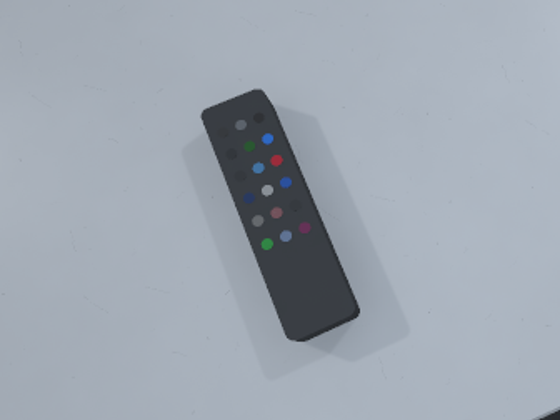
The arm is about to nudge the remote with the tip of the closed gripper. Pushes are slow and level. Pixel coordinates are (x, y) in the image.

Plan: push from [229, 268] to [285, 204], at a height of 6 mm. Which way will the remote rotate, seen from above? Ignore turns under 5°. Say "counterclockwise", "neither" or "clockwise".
neither
